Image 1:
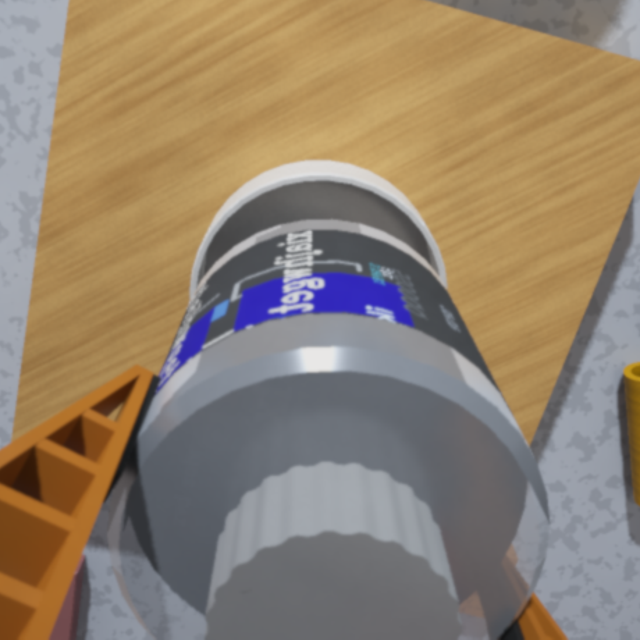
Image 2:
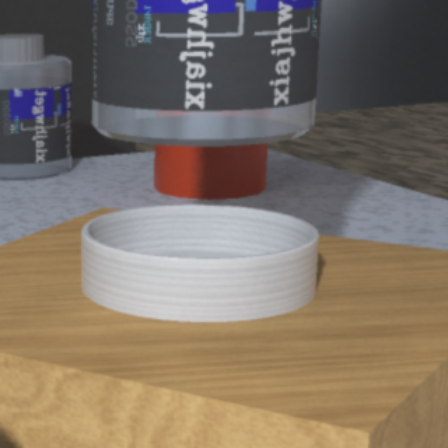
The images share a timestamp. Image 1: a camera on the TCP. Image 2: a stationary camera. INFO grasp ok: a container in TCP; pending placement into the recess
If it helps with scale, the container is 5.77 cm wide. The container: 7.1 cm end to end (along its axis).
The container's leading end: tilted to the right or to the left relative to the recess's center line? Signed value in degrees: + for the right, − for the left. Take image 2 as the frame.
0
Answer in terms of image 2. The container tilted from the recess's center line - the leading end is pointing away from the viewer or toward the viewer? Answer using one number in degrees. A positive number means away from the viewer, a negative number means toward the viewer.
0
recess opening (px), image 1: [319, 300]
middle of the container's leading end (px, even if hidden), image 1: [321, 349]
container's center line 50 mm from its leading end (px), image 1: [328, 510]
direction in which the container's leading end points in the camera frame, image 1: [-0.02, -0.33, 0.94]
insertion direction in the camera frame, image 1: [-0.02, -0.33, 0.94]
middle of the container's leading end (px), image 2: [201, 129]
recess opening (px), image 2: [198, 229]
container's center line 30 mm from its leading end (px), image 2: [204, 13]
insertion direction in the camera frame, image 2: [0.03, 0.95, 0.30]
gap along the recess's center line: 27.2 mm
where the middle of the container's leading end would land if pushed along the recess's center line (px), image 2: [198, 229]
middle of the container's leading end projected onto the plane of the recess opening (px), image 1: [319, 300]
